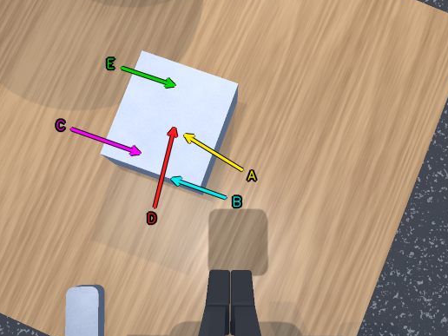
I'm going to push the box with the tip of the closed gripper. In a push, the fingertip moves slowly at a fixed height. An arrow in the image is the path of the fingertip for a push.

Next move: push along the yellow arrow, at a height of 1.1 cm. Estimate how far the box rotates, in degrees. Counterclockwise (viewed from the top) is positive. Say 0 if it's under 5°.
0
